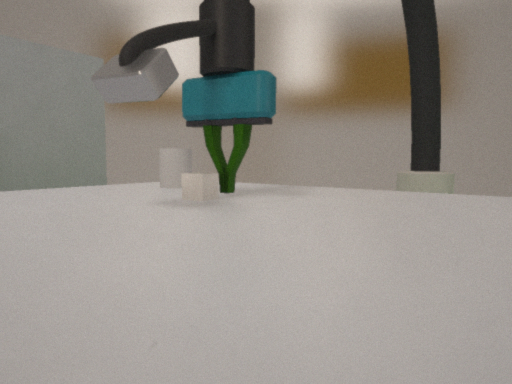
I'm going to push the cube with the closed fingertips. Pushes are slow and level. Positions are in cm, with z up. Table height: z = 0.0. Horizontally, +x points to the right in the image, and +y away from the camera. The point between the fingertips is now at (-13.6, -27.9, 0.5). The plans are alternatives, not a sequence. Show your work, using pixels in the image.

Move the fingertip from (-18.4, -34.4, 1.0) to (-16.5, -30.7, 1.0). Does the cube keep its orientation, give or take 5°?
Center of mass: (200, 186)
Path: (167, 192) to (195, 189)
The line of the push goes through the center of mass.
That leaves almost no lever to turn it.
Answer: Yes.

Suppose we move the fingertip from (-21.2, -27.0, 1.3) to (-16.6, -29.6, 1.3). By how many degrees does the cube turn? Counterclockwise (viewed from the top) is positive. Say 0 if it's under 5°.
Center of mass: (200, 186)
Path: (156, 184) to (195, 186)
The line of the push goes through the center of mass.
That leaves almost no lever to turn it.
Answer: 0

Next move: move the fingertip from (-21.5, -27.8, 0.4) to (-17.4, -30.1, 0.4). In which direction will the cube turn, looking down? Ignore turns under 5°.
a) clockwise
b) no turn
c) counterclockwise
Center of mass: (200, 186)
Path: (152, 192) to (187, 195)
Looking along the push, its line passes 0.8 cm right of the center of mass.
Pushing on the right turns it counterclockwise.
Answer: c

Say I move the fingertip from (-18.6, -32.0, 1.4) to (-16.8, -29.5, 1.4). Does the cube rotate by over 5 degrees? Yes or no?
Center of mass: (200, 186)
Path: (171, 186) to (194, 184)
Looking along the push, its line passes 0.7 cm left of the center of mass.
Pushing on the left turns it clockwise.
Answer: Yes

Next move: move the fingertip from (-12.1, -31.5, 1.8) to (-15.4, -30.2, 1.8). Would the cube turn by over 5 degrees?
Center of mass: (200, 186)
Path: (240, 182) to (207, 181)
The line of the push goes through the center of mass.
That leaves almost no lever to turn it.
Answer: No

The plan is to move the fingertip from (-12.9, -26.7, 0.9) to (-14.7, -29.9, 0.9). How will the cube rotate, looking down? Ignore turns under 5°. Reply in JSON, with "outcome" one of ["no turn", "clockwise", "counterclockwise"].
Center of mass: (200, 186)
Path: (235, 187) to (215, 190)
Looking along the push, its line passes 1.3 cm left of the center of mass.
Pushing on the left turns it clockwise.
Answer: {"outcome": "clockwise"}

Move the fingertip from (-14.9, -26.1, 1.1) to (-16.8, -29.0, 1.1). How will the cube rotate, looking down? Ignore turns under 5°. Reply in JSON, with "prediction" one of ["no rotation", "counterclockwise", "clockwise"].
Center of mass: (200, 186)
Path: (217, 185) to (194, 187)
Looking along the push, its line passes 1.1 cm right of the center of mass.
Pushing on the right turns it counterclockwise.
Answer: {"prediction": "counterclockwise"}

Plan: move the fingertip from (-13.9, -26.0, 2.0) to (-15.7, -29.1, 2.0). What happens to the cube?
Center of mass: (200, 186)
Path: (225, 177) to (205, 178)
The line of the push goes through the center of mass.
That leaves almost no lever to turn it.
Answer: It slides along with almost no turn.
